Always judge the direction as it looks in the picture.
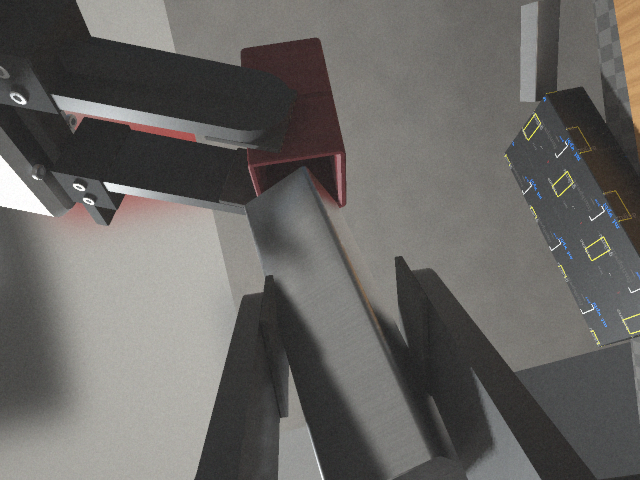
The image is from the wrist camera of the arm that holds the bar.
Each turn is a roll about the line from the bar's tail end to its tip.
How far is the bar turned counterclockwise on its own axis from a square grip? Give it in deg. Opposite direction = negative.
24
